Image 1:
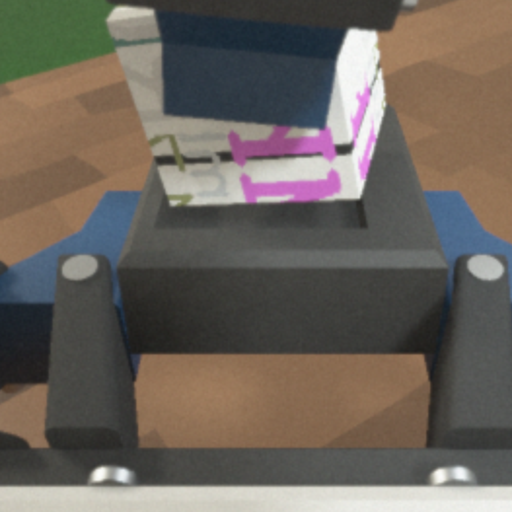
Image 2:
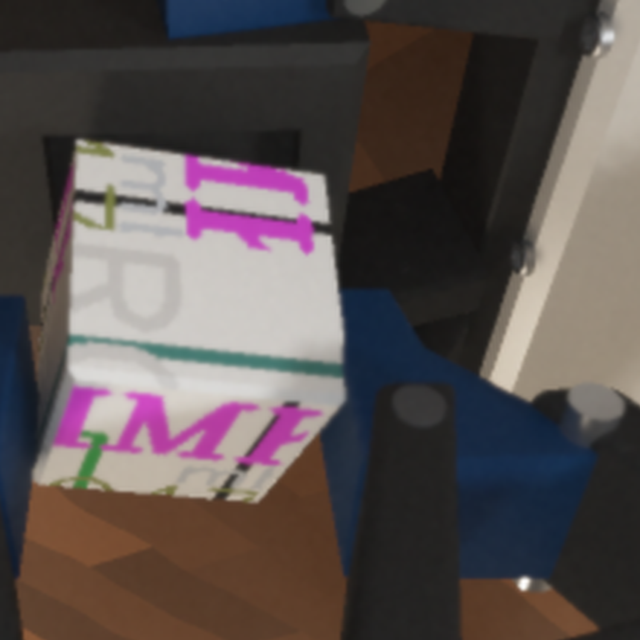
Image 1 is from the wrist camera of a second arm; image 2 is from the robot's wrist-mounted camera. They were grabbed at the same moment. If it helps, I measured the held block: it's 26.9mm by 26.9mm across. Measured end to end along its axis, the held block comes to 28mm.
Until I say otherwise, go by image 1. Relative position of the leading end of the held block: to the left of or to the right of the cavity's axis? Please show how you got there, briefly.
Leading end at (285, 156), cavity at (263, 175)
Gap along the axis ≈ 3.3 mm
Pushed straight in, it lands at (285, 175)
Its miss has a component of 22.7 px to the right
Scale that way ≈ 6.55 px/mm
Offset = 22.7 / 6.55 = 3.5 mm
=> Right
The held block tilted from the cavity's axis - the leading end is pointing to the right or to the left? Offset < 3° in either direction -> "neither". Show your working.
Leading end at (285, 156)
10 mm back along its center line: (271, 95)
If it were straight, that would be at (286, 94)
The difference has a component of 14.3 px to the left
At about 7.03 px/mm, that's 14.3 / 7.03 = 2.0 mm
Its tail end leans asin(2.0 / 10) = 12° that way, so its leading end points to the right
=> Right
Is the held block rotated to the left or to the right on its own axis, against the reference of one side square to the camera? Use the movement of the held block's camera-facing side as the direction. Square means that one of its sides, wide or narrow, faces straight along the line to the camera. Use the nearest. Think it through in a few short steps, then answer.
Across its leading end, its midline runs from (209, 161) to (369, 151)
Square to the camera, that would run from (204, 175) to (367, 137)
So it's rolled about 20° to the left
=> Left
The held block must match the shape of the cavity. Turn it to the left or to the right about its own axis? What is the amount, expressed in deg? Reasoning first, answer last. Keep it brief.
Across its leading end, its midline runs from (209, 161) to (369, 151)
Matched to the cavity, that would run from (204, 171) to (369, 141)
So it's rolled about 14° to the left
=> 14° right
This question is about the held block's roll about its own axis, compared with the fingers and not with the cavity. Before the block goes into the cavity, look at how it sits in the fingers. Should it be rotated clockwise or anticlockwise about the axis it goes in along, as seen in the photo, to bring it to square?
It should be rotated anticlockwise.
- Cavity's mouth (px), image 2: (172, 230)
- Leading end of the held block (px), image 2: (173, 226)
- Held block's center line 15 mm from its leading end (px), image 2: (175, 337)
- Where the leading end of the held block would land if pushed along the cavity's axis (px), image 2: (172, 208)
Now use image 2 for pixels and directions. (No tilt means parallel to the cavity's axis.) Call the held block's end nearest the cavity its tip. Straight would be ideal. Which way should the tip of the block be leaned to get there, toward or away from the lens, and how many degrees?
Away from the lens, 12°
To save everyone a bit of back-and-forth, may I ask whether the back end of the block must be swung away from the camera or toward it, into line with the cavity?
Toward
